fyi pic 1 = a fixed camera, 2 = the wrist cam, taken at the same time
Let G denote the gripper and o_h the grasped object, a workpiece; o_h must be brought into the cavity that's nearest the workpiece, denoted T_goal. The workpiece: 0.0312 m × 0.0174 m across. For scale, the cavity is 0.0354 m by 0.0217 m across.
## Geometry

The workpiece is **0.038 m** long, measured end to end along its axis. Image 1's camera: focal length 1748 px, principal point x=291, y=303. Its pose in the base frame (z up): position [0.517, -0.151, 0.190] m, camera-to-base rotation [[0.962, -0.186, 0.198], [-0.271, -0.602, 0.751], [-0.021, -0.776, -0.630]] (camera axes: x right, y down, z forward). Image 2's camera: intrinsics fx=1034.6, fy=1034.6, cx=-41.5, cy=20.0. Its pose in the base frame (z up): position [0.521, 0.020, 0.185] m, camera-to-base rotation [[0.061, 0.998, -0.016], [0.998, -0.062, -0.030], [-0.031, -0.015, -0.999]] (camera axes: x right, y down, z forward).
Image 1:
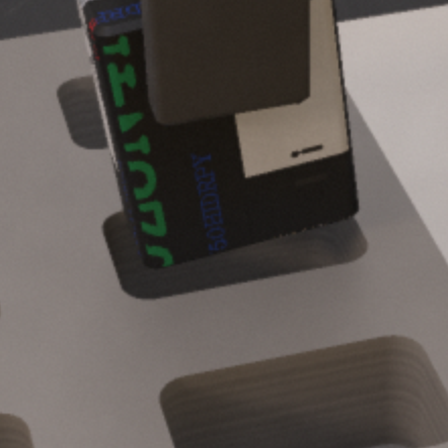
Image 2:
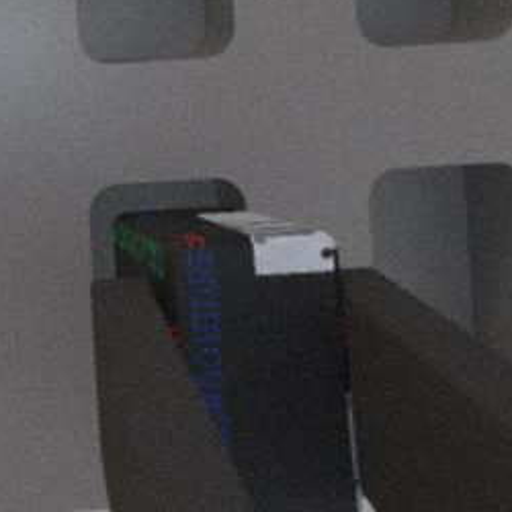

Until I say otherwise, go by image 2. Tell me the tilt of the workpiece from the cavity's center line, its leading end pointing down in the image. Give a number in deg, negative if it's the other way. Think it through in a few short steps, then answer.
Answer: Leading end at x=184, y=325
30 mm back along its center line: x=243, y=378
If it were straight, that would be at x=237, y=405
The difference has a component of 27.3 px up in the image
At about 9.54 px/mm, that's 27.3 / 9.54 = 2.9 mm
Its rear end leans asin(2.9 / 30) = 6° that way, so its leading end points down in the image
=> 6
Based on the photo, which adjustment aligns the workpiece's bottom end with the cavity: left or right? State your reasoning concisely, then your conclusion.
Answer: Leading end at x=184, y=325, cavity at x=174, y=310
Gap along the axis ≈ 3.2 mm
Pushed straight in, it lands at x=179, y=319
Its miss has a component of 5.6 px right
Scale that way ≈ 7.32 px/mm
Offset = 5.6 / 7.32 = 0.8 mm
=> Left
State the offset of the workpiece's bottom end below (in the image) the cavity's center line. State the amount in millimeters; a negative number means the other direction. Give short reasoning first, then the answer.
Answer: Leading end at x=184, y=325, cavity at x=174, y=310
Gap along the axis ≈ 3.2 mm
Pushed straight in, it lands at x=179, y=319
Its miss has a component of 9.2 px down in the image
Scale that way ≈ 7.31 px/mm
Offset = 9.2 / 7.31 = 1.3 mm
=> 1.3
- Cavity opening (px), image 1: x=233, y=235
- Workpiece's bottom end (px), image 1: x=240, y=213
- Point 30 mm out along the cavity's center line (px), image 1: x=224, y=53
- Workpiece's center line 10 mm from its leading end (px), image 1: x=230, y=155
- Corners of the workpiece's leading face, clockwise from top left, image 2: x=117, y=218, x=232, y=211, x=252, y=436, x=134, y=443
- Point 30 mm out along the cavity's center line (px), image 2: x=223, y=383
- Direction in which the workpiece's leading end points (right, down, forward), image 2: [0.01, 0.11, 0.99]
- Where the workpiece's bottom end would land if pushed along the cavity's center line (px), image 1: x=241, y=231
